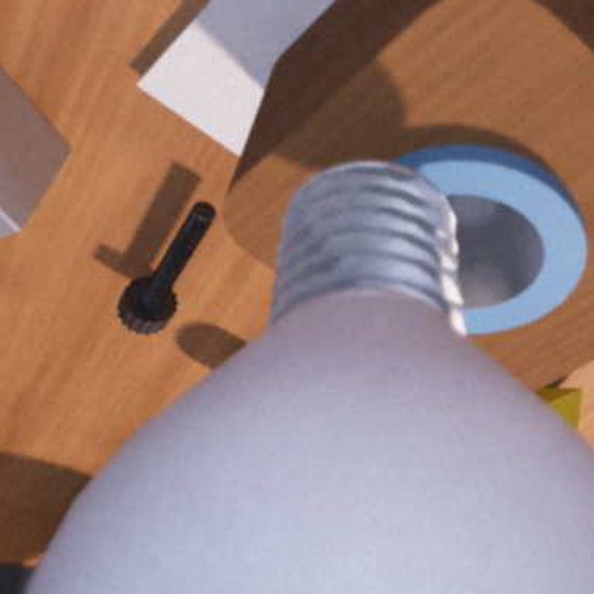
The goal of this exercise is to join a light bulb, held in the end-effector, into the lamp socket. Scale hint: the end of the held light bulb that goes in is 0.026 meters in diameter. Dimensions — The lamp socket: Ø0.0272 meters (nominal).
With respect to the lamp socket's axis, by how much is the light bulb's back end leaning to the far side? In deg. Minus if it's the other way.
-2
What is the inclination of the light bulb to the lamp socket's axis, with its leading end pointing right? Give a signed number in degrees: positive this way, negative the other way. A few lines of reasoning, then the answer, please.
Leading end at (368,222)
50 mm back along its center line: (358,563)
If it were straight, that would be at (315,568)
The difference has a component of 43.5 px right
At about 9.92 px/mm, that's 43.5 / 9.92 = 4.4 mm
Its back end leans asin(4.4 / 50) = 5° that way, so its leading end points left
Final answer: -5
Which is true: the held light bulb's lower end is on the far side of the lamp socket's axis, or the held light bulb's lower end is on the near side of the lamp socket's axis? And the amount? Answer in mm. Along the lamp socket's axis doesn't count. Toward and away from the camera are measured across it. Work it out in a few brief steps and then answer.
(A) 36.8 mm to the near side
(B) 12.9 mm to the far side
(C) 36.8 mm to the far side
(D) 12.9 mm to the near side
Leading end at (368,222), lamp socket at (462,255)
Gap along the axis ≈ 7.5 mm
Pushed straight in, it lands at (373,189)
Its miss has a component of 57.7 px to the near side
Scale that way ≈ 4.47 px/mm
Offset = 57.7 / 4.47 = 12.9 mm
Final answer: D
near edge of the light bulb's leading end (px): (370,160)
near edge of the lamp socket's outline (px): (470,194)
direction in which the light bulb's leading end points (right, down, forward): [-0.01, -0.58, 0.81]
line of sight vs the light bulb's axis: 43°
